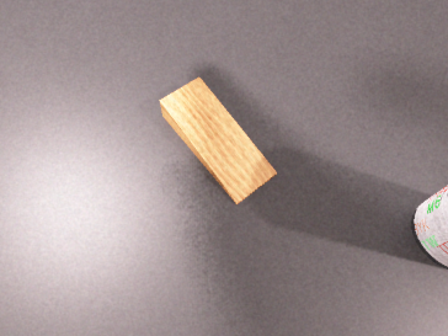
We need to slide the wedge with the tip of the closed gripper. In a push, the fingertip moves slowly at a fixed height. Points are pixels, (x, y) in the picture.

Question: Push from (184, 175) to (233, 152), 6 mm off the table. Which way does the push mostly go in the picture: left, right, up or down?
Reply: right

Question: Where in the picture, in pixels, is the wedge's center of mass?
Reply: (207, 128)

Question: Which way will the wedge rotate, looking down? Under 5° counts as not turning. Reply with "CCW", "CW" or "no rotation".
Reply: CCW
